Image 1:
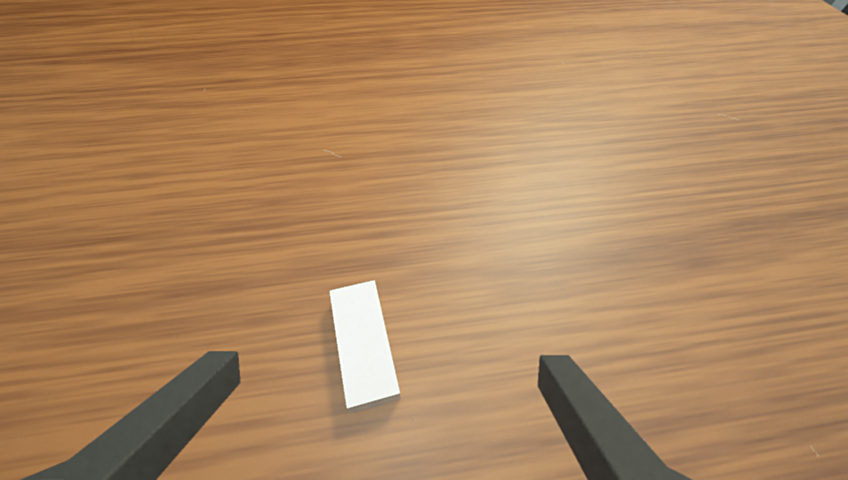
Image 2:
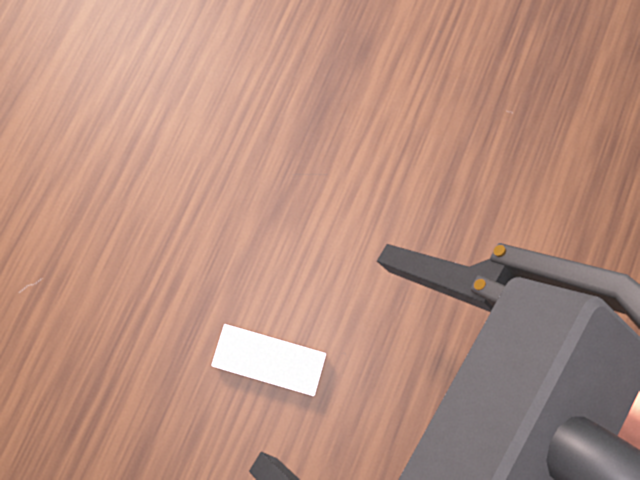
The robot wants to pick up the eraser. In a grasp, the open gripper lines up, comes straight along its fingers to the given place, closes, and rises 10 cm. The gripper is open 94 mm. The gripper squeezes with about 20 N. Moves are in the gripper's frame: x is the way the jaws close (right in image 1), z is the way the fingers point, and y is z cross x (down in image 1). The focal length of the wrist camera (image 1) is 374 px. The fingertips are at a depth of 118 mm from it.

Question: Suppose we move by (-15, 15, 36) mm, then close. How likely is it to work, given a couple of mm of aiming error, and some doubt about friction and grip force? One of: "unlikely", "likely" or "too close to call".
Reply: too close to call

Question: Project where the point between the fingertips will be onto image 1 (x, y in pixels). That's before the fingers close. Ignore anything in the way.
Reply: (361, 356)

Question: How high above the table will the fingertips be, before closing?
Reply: 15 mm

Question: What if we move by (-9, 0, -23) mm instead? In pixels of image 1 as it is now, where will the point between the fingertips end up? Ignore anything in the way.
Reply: (345, 417)

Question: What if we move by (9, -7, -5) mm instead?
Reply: (419, 355)

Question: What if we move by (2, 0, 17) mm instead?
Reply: (398, 345)

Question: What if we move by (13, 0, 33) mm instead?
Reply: (428, 327)
